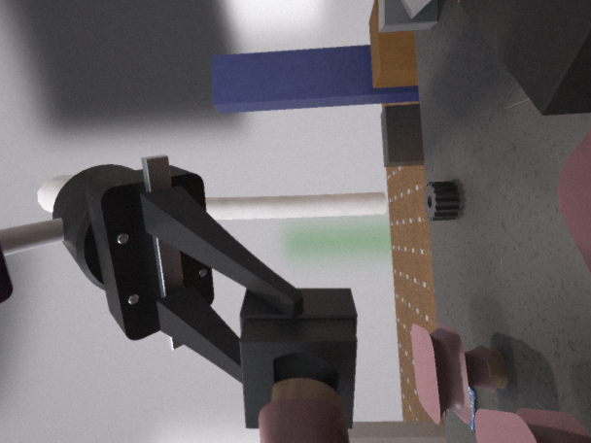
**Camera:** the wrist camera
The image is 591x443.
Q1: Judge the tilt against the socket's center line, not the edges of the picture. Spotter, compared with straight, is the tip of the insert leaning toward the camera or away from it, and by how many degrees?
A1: Toward the camera, 4°
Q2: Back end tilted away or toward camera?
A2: away
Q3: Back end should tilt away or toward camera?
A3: toward
